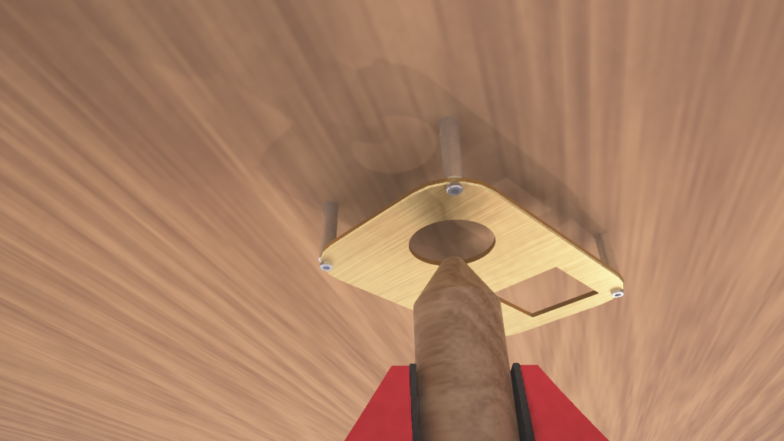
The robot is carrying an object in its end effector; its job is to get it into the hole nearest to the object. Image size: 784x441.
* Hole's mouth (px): [451, 244]
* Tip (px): [452, 261]
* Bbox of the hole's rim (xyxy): [408, 219, 495, 265]
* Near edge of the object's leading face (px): [452, 256]
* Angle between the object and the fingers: 11 degrees
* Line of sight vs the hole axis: 58 degrees
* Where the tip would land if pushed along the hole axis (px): [451, 246]
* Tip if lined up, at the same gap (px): [453, 259]
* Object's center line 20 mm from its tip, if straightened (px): [458, 328]
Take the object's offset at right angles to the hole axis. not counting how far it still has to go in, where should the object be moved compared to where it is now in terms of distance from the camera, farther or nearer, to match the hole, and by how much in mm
nearer, 1.0 mm
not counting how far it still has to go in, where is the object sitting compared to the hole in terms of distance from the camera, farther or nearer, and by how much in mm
farther, 1.0 mm
